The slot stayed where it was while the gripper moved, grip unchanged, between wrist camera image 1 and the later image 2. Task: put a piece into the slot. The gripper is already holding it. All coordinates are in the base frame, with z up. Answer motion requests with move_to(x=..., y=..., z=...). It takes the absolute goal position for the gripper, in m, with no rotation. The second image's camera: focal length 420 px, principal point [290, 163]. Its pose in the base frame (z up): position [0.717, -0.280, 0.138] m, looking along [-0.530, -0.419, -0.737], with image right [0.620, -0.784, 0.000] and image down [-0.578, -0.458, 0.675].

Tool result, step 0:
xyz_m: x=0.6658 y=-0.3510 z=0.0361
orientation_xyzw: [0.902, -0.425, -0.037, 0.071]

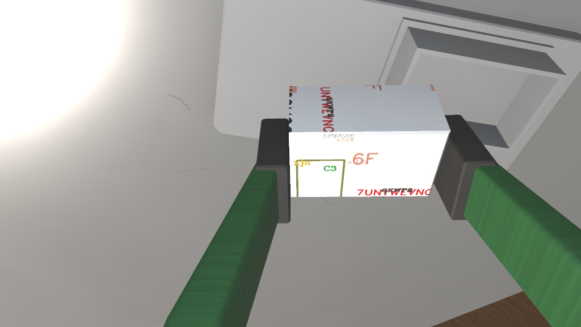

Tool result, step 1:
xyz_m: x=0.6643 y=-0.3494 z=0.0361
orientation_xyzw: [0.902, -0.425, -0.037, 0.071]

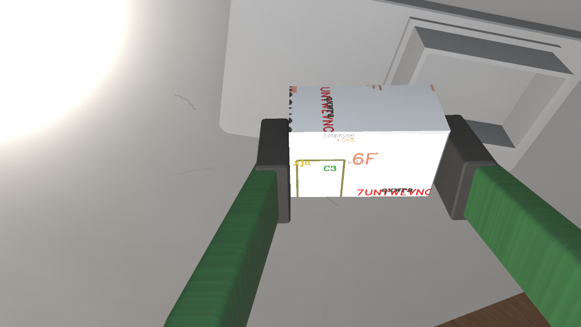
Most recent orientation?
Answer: [0.902, -0.425, -0.037, 0.071]

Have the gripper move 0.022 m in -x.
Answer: move_to(x=0.6423, y=-0.3494, z=0.0361)

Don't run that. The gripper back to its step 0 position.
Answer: move_to(x=0.6658, y=-0.3510, z=0.0361)

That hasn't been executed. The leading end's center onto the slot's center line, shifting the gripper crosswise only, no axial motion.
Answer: move_to(x=0.6918, y=-0.3765, z=0.0361)
